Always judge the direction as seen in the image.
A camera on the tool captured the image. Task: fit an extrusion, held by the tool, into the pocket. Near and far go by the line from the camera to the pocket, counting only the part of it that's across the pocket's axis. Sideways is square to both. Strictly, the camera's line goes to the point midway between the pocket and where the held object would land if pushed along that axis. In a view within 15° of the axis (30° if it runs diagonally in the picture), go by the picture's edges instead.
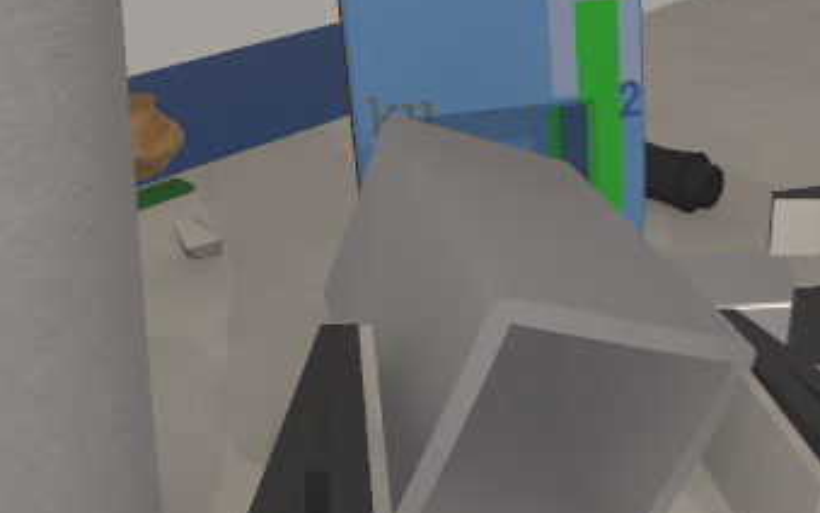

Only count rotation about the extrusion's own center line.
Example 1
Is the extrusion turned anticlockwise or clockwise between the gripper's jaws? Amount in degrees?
18° clockwise
